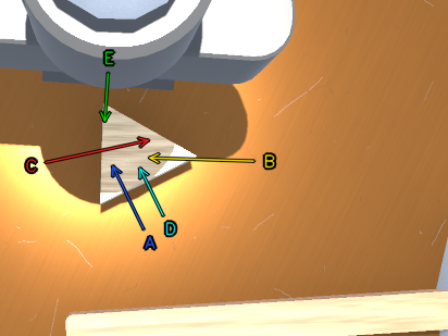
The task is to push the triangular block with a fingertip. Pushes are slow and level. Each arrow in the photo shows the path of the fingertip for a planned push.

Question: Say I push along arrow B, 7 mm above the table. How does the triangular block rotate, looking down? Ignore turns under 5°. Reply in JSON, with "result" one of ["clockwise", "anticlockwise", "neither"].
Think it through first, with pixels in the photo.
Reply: The push goes from (253, 161) to (150, 157).
In the photo, it goes mostly left.
The center of mass is at (132, 156).
The push's line passes through the center of mass.
Pushing left, through the center of mass, slides it with almost no turn.
Answer: {"result": "neither"}
